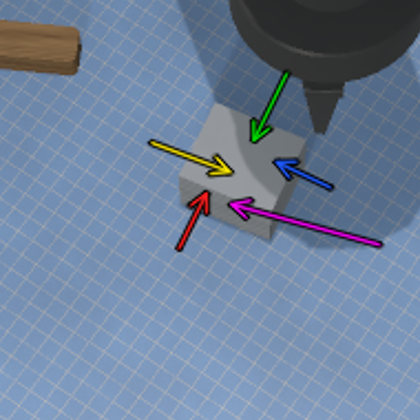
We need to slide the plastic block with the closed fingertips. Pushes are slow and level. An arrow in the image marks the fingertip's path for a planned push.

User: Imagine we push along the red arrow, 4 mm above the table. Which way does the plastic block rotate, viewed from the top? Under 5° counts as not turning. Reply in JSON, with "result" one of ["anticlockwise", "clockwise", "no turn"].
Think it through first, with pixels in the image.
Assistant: The push goes from [179, 248] to [206, 193].
In the image, it goes mostly up.
The center of mass is at [242, 171]. Projected to the push's height, it's at [242, 181].
The push's line passes left of the center of mass.
Pushing up, left of the center of mass, turns it clockwise.
Answer: {"result": "clockwise"}
